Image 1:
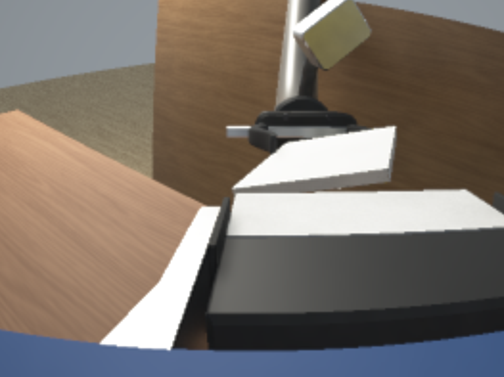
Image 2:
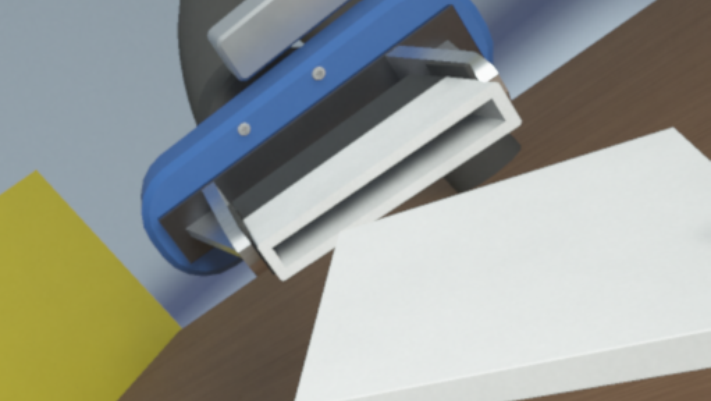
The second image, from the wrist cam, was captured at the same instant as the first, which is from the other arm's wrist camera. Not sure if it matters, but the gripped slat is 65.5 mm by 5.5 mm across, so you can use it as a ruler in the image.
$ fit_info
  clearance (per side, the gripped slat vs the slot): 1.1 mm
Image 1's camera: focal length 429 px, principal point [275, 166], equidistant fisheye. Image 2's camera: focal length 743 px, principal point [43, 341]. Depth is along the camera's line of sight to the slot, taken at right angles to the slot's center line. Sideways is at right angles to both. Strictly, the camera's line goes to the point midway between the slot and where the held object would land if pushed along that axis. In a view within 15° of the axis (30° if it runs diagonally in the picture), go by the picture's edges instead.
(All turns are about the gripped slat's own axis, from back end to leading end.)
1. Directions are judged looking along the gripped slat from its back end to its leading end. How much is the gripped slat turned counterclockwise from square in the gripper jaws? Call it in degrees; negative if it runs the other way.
-14

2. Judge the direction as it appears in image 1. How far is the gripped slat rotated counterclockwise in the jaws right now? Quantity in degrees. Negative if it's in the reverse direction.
+14

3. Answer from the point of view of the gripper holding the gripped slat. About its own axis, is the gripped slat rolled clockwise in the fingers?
Yes
